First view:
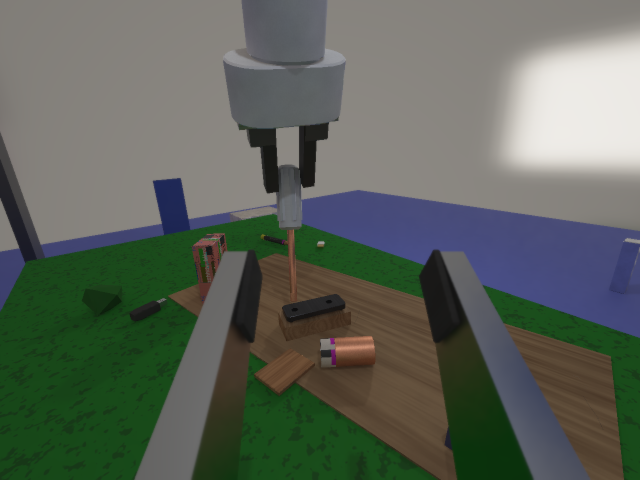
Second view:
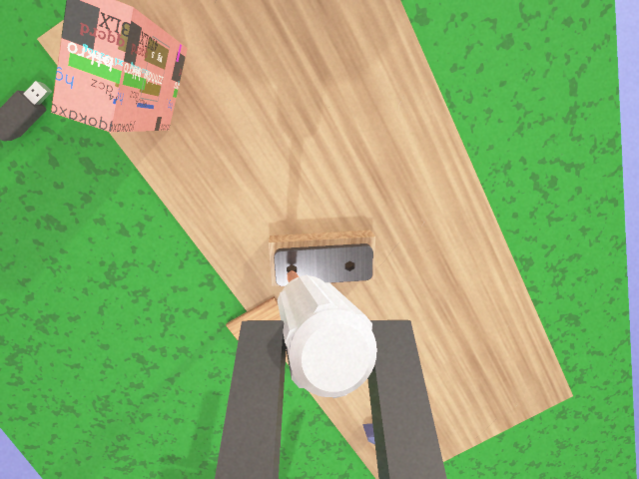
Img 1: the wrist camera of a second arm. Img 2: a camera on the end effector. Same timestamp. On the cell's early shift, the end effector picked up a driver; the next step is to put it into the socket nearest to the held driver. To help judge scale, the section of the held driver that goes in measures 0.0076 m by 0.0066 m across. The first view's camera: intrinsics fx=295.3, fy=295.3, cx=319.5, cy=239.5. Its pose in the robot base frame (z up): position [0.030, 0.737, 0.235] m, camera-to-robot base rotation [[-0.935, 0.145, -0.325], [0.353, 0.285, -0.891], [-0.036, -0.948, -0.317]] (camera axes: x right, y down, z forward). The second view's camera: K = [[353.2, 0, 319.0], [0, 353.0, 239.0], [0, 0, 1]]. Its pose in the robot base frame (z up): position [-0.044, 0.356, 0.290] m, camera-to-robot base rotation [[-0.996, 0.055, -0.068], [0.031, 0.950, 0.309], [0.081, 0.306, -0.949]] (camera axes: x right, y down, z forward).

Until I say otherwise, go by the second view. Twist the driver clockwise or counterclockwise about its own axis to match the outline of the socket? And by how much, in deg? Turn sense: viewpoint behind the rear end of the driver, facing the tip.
Counterclockwise, 2°

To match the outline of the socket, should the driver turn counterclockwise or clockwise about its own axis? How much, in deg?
Counterclockwise, 2°

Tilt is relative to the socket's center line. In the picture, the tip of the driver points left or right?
left

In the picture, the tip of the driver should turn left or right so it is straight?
right

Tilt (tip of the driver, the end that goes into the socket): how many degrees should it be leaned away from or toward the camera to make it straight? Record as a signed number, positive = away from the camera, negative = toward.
-15°

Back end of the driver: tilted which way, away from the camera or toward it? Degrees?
Toward the camera, 15°

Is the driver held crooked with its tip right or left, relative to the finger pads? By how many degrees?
Left, 8°

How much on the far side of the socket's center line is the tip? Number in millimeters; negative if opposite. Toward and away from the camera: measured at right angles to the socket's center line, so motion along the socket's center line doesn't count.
0.0
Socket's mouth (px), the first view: (294, 309)
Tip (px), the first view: (294, 301)
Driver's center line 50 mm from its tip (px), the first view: (291, 256)
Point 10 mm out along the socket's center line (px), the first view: (294, 301)
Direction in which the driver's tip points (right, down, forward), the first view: [0.04, 1.00, 0.05]
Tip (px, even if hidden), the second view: (291, 275)
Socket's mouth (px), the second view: (291, 269)
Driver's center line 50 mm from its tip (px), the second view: (299, 289)
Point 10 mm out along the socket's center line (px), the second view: (291, 275)
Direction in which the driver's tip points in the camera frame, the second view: [-0.16, -0.05, 0.99]
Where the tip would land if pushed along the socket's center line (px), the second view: (291, 269)
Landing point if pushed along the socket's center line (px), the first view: (294, 309)
